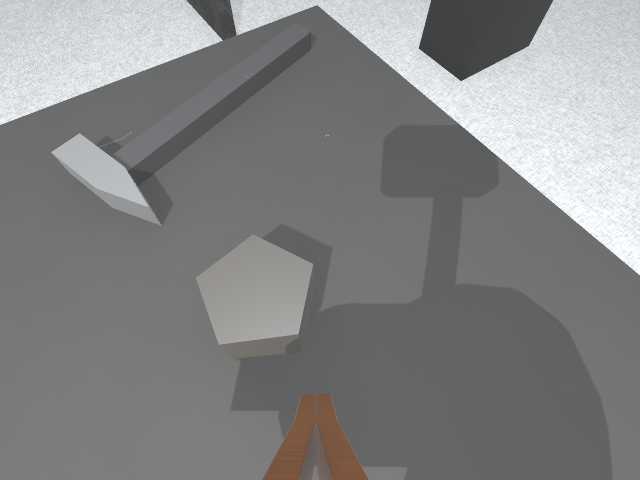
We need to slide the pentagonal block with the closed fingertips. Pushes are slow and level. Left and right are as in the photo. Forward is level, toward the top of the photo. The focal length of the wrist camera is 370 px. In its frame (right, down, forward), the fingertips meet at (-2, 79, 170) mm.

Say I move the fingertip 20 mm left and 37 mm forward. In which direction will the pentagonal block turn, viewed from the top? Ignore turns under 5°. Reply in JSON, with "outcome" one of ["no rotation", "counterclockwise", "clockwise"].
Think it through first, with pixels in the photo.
The push goes from (316, 412) to (276, 333).
In the photo, it goes mostly up.
The center of mass is at (261, 301).
The push's line passes through the center of mass.
Pushing up, through the center of mass, slides it with almost no turn.
Answer: {"outcome": "no rotation"}

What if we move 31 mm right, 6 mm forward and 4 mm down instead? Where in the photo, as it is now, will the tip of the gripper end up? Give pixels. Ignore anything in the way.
(380, 398)

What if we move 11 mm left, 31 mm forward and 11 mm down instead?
(295, 350)
